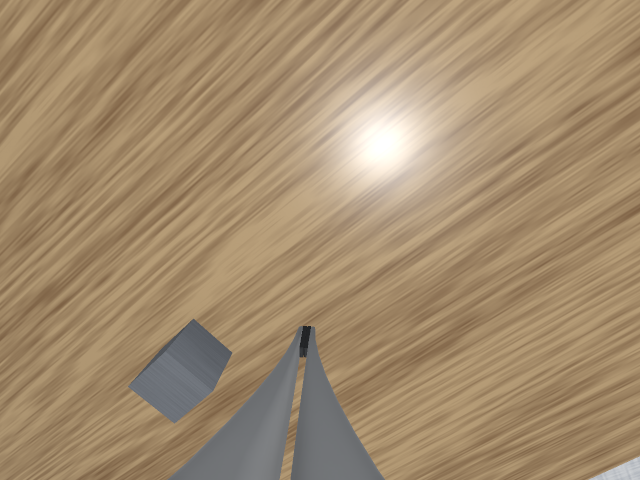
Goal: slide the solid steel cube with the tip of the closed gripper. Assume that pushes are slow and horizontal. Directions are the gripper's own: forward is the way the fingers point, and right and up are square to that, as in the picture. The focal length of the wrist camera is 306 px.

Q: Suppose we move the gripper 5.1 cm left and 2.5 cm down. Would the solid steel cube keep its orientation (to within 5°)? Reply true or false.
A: false

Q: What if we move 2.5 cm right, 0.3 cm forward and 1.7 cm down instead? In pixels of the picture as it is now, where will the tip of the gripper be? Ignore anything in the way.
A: (355, 355)
